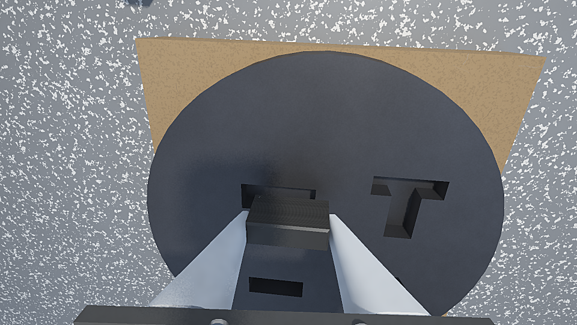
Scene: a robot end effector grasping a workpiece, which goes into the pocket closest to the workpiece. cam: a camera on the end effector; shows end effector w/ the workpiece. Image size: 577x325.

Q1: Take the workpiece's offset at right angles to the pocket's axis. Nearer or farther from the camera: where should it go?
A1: farther

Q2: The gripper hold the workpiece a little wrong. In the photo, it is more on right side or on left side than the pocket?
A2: Right side
